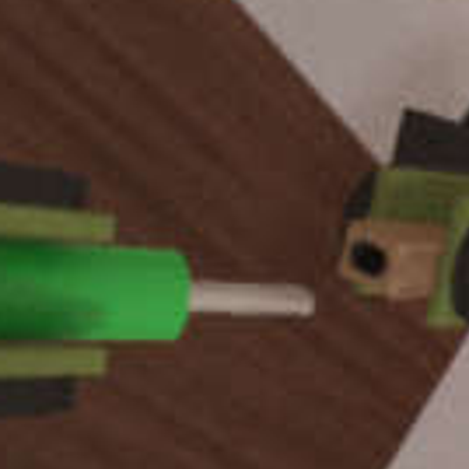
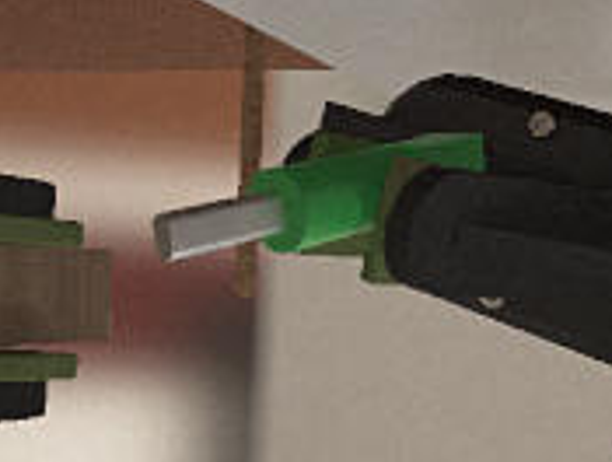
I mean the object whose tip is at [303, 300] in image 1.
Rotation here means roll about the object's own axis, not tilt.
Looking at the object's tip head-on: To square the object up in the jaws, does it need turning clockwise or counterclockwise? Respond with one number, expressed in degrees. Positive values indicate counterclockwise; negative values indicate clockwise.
-14
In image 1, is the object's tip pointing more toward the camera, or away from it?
away
